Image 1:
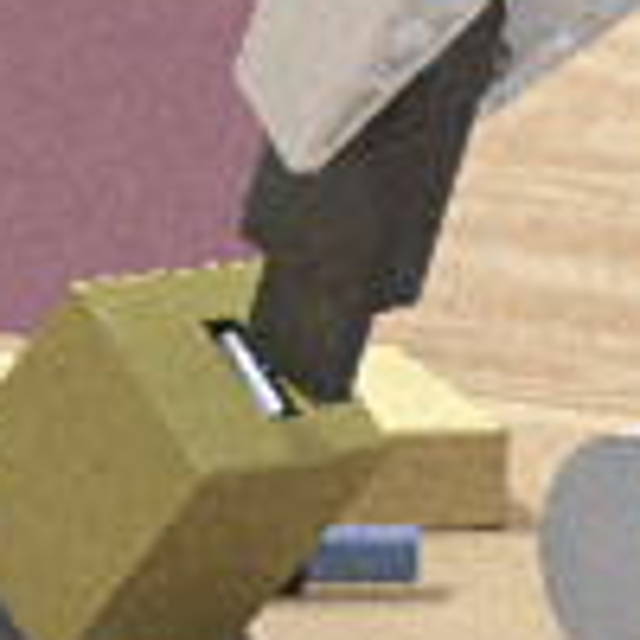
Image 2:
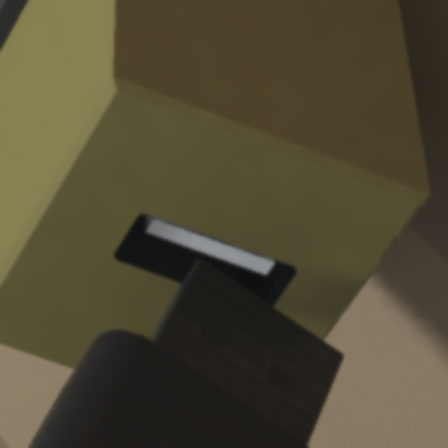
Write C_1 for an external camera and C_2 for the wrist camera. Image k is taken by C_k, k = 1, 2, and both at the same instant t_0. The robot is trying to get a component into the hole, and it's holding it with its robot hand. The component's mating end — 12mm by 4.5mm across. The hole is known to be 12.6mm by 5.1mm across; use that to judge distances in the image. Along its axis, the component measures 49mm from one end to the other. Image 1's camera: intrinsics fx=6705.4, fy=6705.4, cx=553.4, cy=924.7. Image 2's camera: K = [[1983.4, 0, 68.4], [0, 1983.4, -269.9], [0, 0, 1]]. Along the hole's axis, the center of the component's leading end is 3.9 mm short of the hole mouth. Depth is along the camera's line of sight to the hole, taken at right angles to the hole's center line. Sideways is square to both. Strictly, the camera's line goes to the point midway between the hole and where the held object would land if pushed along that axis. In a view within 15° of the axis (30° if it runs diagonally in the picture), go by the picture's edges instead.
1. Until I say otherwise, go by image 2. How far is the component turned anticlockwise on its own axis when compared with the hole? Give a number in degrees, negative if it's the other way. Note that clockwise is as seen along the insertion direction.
0.0
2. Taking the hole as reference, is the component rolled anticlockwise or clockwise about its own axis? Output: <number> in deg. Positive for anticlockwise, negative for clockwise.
0.0
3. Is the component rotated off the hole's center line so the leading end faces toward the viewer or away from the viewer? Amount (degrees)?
6.9° away
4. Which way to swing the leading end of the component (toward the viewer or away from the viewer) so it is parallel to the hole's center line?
Toward
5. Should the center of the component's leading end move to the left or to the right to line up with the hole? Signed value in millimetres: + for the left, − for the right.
3.6
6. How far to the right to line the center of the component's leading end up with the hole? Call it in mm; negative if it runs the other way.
-3.6
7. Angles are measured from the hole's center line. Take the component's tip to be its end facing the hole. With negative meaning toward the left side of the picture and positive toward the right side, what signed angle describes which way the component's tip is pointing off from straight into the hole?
+19.8°
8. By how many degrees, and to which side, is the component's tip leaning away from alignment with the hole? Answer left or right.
19.8 degrees, right
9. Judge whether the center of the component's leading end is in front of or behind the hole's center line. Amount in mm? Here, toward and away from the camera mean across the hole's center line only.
2.0 mm behind
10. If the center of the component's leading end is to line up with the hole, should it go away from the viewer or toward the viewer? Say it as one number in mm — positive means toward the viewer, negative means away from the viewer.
2.0
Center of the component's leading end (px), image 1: (293, 375)
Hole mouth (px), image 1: (251, 368)
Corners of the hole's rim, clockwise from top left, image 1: (200, 320), (236, 316), (303, 415), (266, 420)
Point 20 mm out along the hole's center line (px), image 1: (358, 234)
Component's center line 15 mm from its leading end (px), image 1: (334, 240)
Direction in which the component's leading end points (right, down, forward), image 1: [-0.28, 0.82, 0.50]
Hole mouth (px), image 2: (205, 263)
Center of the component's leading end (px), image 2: (259, 323)
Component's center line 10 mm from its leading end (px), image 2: (213, 419)
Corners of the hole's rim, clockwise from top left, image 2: (140, 211), (300, 268), (268, 314), (110, 258)
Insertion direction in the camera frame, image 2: [0.04, -0.50, 0.86]
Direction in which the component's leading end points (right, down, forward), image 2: [0.38, -0.38, 0.84]
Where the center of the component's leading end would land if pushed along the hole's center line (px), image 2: (256, 282)
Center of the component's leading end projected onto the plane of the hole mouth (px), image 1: (273, 400)
